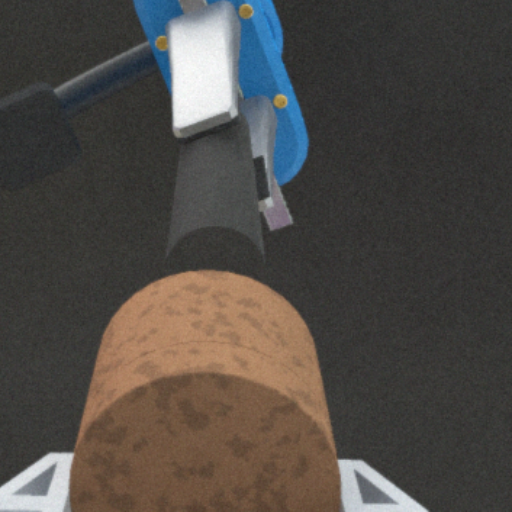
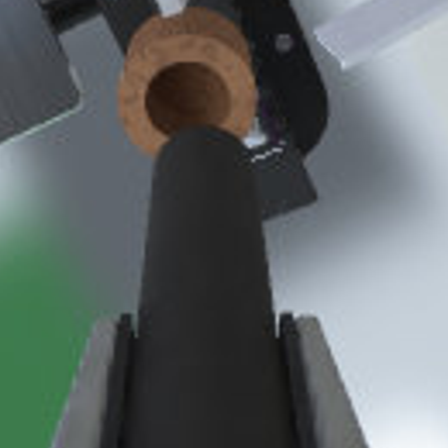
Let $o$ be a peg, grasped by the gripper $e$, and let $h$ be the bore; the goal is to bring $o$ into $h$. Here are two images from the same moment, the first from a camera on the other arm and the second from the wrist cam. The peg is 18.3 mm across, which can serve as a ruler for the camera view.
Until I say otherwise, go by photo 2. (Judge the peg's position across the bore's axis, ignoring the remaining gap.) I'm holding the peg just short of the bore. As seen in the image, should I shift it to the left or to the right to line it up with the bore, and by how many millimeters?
To the left, 3.4 mm

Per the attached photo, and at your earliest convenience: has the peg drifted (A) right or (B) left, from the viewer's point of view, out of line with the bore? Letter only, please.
A

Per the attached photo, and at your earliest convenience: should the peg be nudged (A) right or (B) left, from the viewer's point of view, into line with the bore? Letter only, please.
B
